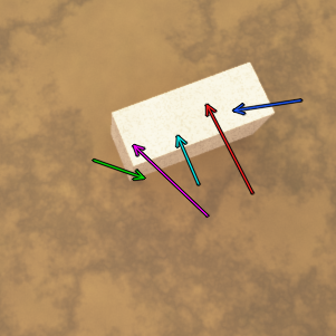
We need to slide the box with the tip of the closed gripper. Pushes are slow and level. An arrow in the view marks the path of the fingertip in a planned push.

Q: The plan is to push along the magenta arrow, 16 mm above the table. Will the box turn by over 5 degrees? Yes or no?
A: Yes
